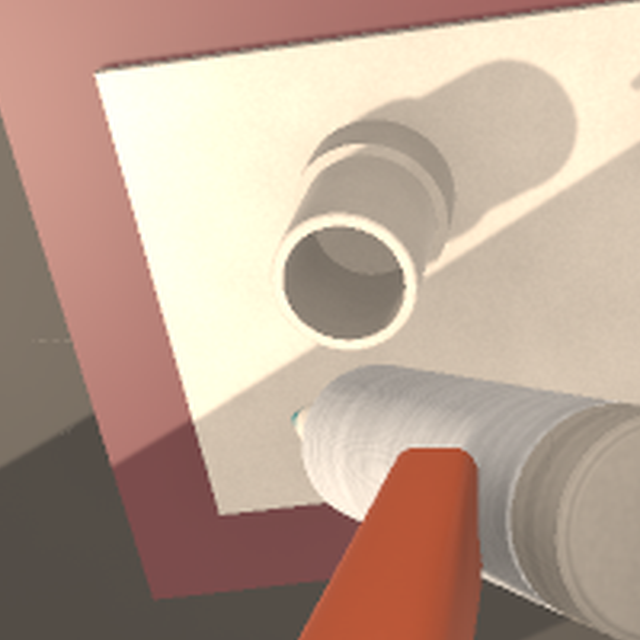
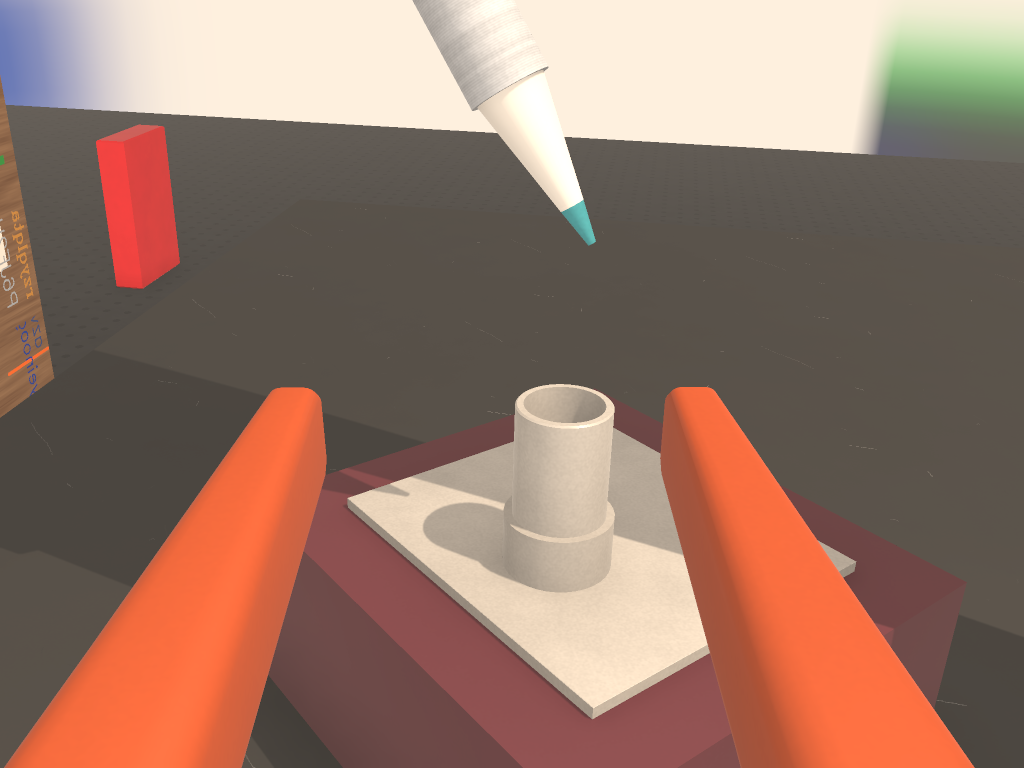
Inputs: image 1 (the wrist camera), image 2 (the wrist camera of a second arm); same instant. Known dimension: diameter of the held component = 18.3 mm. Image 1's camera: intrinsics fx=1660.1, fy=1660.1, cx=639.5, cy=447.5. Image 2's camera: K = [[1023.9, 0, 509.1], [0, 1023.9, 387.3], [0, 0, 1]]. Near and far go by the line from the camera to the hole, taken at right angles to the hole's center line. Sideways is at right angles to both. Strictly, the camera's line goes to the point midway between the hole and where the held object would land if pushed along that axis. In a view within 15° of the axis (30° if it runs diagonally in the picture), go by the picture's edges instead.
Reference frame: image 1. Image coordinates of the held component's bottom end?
[298, 418]
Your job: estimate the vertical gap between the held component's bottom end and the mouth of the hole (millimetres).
38 mm
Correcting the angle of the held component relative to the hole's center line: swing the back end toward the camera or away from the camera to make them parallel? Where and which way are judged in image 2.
Toward
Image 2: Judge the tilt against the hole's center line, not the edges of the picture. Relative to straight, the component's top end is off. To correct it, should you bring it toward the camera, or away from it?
toward
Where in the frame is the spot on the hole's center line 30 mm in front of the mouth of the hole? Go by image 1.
[312, 365]
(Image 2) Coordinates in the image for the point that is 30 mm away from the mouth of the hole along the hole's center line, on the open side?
[571, 279]
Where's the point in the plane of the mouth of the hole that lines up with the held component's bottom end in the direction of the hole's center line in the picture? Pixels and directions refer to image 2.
[582, 402]
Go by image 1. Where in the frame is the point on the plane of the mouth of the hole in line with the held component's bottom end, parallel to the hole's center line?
[340, 309]
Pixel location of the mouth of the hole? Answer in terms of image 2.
[564, 404]
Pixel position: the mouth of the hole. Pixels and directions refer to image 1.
[344, 284]
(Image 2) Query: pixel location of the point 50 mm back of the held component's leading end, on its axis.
[478, 29]
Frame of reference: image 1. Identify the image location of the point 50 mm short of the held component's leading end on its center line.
[416, 454]
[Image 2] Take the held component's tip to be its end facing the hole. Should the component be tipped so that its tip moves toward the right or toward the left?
Its tip should move toward the left.
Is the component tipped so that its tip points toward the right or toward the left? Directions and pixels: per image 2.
Its tip points toward the right.
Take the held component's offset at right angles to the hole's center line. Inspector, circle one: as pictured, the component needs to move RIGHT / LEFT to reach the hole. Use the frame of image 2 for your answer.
Left
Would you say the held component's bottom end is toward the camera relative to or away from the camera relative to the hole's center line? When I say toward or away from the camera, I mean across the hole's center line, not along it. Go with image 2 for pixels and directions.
Away
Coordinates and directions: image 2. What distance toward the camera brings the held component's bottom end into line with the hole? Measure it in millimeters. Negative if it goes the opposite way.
2
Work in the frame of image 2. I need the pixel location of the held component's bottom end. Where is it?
[592, 243]
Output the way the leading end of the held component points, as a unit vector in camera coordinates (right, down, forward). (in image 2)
[0.48, 0.86, 0.17]
